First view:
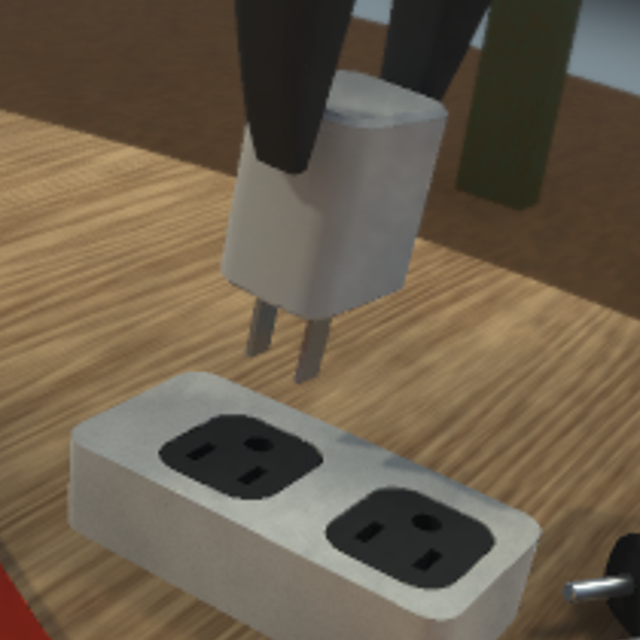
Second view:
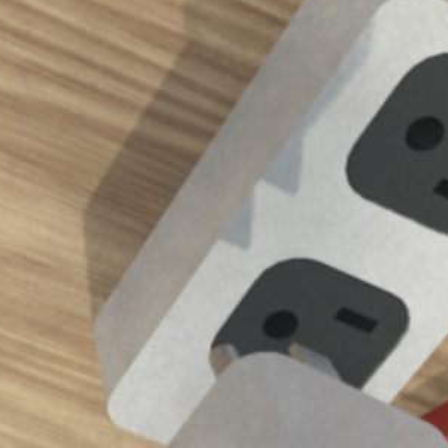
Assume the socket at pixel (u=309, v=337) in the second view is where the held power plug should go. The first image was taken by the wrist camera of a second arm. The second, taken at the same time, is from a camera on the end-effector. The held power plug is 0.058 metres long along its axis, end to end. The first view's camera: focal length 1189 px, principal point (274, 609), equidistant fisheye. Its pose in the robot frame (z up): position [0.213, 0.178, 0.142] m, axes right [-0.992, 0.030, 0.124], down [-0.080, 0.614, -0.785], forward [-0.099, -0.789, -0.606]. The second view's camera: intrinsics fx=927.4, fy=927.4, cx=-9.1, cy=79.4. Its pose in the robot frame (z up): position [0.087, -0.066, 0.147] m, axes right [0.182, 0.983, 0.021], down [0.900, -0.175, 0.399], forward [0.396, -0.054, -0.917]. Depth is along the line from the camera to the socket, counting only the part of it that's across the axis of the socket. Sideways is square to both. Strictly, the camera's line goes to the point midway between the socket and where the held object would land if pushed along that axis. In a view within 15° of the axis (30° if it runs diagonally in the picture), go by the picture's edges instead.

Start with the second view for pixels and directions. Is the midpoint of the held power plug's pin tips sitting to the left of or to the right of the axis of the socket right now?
Left
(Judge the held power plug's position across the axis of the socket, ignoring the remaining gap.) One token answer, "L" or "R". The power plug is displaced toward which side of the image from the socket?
L
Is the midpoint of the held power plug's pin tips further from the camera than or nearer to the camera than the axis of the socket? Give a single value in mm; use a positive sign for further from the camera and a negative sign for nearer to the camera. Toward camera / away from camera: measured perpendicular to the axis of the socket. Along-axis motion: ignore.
-13
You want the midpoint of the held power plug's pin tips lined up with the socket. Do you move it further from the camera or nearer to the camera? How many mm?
13 mm further
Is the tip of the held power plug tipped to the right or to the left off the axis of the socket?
Left
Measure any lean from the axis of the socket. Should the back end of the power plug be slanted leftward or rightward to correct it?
It should be slanted leftward.
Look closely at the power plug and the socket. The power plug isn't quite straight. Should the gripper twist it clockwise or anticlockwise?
anticlockwise
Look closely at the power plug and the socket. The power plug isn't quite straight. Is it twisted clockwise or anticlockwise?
clockwise
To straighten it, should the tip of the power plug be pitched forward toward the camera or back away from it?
The tip should be pitched forward toward the camera.
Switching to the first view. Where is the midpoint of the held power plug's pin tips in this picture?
(296, 360)
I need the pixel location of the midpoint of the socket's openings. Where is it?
(242, 454)
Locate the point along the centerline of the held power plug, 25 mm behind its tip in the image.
(320, 249)
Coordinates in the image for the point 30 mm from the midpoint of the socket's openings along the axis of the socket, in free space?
(259, 319)
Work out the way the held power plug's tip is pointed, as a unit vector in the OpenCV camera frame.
[-0.18, 0.76, 0.62]
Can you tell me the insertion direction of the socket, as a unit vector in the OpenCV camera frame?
[-0.12, 0.79, 0.61]
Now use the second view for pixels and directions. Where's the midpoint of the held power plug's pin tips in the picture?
(255, 370)
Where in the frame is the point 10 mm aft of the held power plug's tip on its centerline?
(277, 416)
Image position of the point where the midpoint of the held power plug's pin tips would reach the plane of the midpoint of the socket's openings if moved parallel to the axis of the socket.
(228, 305)
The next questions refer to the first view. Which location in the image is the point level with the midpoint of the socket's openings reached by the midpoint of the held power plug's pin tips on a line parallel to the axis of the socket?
(286, 427)
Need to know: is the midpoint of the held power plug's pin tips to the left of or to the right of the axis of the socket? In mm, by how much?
8 mm right
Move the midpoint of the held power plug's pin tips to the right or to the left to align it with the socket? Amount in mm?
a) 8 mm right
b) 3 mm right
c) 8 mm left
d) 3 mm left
c
